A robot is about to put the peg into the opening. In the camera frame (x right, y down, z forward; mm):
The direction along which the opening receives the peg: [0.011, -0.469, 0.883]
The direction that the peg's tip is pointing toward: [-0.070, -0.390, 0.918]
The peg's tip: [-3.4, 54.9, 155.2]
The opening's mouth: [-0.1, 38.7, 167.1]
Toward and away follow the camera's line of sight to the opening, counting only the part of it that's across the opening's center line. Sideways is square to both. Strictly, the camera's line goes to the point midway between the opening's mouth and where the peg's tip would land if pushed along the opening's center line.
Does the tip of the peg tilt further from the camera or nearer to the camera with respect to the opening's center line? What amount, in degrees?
Further, 5°
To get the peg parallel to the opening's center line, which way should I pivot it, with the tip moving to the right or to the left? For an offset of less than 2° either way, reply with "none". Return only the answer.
Right
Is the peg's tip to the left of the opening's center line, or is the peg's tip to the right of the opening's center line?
Left
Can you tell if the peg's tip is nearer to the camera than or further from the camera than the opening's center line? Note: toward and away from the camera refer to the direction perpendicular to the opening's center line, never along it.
Further
